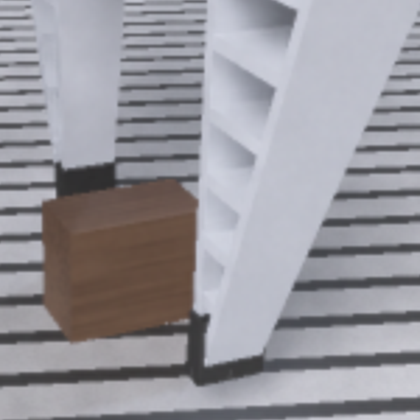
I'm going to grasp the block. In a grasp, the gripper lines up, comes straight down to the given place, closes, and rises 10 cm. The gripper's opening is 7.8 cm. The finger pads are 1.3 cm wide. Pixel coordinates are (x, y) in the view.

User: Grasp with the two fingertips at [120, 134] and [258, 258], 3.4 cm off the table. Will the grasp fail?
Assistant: Yes
